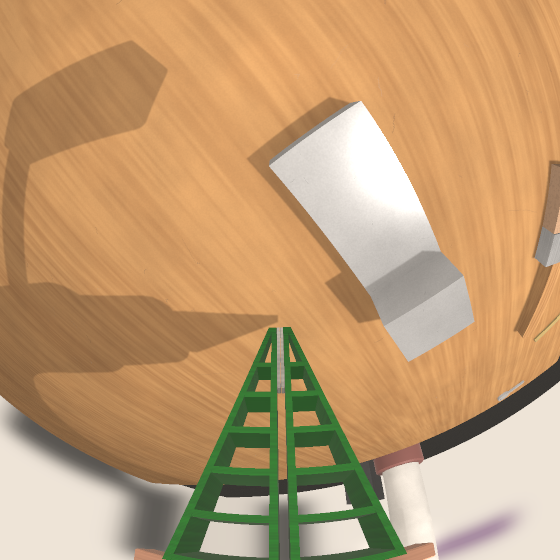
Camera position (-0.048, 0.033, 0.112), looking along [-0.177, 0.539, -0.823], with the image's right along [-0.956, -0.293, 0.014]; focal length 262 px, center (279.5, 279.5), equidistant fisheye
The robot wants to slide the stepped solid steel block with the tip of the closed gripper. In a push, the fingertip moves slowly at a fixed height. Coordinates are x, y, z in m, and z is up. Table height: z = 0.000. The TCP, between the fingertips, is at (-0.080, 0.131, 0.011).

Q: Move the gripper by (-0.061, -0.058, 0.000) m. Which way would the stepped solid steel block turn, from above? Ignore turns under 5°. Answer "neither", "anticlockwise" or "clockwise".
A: anticlockwise
